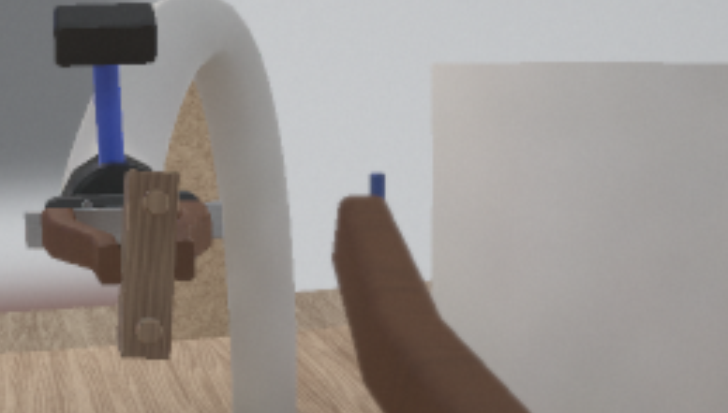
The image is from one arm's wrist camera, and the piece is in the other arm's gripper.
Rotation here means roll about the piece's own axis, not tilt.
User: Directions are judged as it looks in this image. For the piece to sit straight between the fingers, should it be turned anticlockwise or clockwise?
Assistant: Anticlockwise

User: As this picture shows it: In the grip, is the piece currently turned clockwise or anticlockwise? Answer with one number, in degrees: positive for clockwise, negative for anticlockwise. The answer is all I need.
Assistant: 6

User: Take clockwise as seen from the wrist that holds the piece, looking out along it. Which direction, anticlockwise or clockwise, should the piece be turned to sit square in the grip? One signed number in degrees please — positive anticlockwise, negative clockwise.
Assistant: -6
